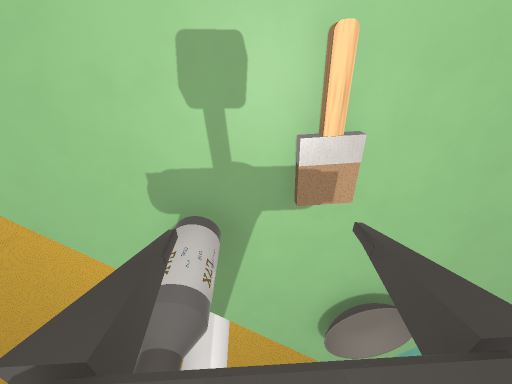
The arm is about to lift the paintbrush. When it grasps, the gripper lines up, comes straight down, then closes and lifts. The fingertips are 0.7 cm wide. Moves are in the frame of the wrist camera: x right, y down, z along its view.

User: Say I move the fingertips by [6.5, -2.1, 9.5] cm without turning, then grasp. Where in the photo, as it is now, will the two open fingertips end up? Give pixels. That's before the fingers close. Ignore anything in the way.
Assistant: [274, 194] and [372, 191]

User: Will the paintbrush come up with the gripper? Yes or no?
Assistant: Yes

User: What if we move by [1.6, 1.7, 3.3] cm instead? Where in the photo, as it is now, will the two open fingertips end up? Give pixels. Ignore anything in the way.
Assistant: [216, 247] and [354, 241]

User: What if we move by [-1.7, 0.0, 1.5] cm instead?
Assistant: [160, 228] and [317, 222]

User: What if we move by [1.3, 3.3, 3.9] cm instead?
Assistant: [213, 265] and [346, 259]

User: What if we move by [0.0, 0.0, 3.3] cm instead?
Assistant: [194, 224] and [332, 218]

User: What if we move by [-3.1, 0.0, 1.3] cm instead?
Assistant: [136, 229] and [297, 222]

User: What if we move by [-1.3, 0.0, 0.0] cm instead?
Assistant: [154, 232] and [331, 226]

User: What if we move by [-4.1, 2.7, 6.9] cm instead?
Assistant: [160, 247] and [274, 242]

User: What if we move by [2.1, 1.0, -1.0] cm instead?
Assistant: [209, 255] and [399, 247]
